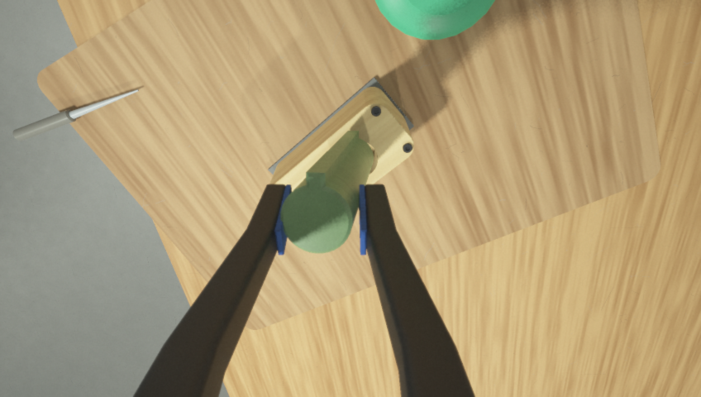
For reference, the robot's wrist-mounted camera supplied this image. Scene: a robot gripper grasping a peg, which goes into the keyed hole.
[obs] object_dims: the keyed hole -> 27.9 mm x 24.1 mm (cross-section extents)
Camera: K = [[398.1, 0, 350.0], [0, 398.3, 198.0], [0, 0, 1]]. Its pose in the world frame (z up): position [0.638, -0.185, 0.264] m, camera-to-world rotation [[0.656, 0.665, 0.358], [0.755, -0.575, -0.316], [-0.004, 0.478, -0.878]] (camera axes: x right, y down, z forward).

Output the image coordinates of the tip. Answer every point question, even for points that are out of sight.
(353, 157)

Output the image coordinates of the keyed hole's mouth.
(357, 159)

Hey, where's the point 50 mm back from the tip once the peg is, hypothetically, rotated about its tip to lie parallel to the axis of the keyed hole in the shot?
(353, 198)

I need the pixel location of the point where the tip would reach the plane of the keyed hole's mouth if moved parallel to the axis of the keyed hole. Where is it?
(353, 154)

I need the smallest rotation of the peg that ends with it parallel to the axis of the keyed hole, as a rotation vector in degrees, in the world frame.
[3, 13, 0]

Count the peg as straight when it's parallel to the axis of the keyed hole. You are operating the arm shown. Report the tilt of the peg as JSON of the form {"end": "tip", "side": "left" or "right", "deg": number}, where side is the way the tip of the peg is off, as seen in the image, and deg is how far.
{"end": "tip", "side": "right", "deg": 6.2}

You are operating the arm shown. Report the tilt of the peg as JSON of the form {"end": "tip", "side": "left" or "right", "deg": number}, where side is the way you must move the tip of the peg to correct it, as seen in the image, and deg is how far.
{"end": "tip", "side": "left", "deg": 6.2}

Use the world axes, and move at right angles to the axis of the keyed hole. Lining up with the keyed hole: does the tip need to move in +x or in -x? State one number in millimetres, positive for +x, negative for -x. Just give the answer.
4.3

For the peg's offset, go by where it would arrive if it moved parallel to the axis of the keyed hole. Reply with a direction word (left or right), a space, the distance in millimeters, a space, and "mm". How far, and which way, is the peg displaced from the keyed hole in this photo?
left 2.6 mm

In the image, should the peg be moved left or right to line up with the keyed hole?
Right

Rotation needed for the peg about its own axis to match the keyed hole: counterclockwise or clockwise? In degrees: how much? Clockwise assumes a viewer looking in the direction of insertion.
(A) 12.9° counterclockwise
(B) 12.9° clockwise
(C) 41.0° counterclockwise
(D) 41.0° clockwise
C

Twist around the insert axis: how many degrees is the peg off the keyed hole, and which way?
41.0°, clockwise

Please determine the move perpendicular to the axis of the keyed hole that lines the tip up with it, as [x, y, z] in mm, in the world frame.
[4.3, -0.2, 0.0]

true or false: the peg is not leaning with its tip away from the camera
false

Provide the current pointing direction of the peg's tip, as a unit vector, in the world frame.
[0.23, -0.05, -0.97]

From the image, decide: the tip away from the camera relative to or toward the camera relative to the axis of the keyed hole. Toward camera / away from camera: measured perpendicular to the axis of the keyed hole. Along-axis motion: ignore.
Toward

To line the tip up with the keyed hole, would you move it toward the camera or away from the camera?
Away
